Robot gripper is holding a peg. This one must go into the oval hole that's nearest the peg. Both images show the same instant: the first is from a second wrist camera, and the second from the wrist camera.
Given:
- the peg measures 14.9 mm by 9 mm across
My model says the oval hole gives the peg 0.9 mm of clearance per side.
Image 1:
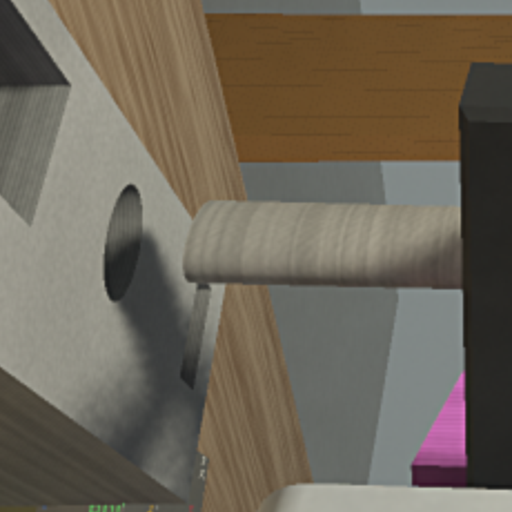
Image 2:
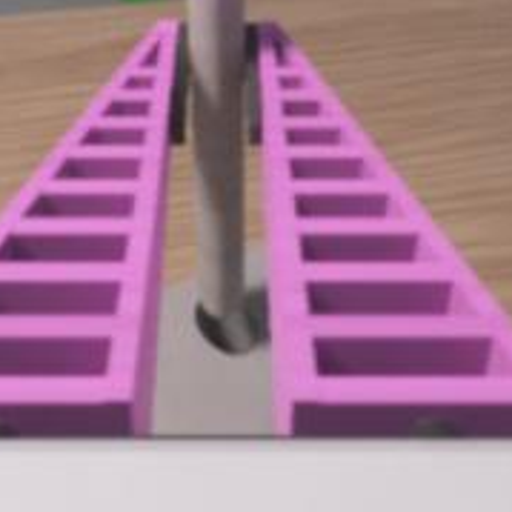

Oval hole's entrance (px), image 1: x=123, y=241
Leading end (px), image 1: x=203, y=240
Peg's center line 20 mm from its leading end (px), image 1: x=353, y=244
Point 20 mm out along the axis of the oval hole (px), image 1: x=275, y=241
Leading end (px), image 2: x=221, y=286
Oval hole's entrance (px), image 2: x=226, y=324
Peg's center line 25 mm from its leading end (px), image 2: x=219, y=183
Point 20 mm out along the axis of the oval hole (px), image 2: x=223, y=245
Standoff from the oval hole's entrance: 11 mm
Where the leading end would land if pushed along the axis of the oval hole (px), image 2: x=223, y=327
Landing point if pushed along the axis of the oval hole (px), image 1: x=120, y=241

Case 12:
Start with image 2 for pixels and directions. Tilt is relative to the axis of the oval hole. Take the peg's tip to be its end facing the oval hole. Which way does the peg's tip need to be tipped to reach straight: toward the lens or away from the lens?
Toward the lens, by 2°.

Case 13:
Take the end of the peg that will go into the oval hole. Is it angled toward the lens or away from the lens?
Away from the lens

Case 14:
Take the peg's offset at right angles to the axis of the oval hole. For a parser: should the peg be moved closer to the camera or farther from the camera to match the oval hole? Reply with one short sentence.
It should be moved farther from the camera.

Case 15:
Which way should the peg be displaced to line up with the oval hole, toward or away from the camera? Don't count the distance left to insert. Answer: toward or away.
away

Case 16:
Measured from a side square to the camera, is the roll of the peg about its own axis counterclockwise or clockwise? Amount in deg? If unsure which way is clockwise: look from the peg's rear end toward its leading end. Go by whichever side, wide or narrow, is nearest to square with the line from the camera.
1 degree clockwise

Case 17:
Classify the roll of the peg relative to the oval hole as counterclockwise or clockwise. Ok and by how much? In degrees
32 degrees clockwise
